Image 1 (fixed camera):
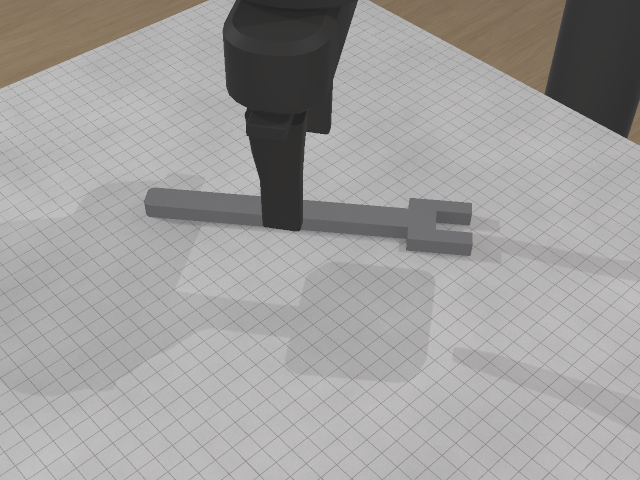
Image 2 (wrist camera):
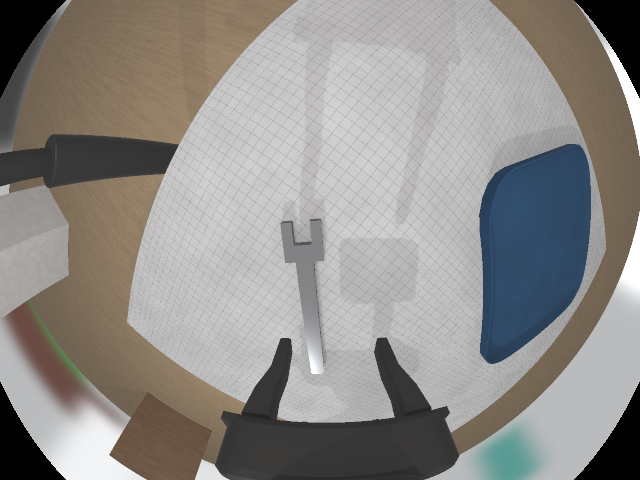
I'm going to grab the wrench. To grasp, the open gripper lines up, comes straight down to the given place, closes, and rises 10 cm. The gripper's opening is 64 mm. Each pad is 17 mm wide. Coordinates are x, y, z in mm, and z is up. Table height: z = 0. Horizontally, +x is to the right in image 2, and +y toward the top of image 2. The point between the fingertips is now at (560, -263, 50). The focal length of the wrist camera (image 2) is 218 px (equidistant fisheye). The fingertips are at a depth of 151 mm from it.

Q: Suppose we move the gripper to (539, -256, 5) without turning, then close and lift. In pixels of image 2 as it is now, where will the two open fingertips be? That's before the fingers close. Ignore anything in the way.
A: (275, 306) and (344, 307)

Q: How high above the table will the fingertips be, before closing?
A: 5 mm

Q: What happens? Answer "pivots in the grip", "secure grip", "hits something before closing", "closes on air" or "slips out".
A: secure grip
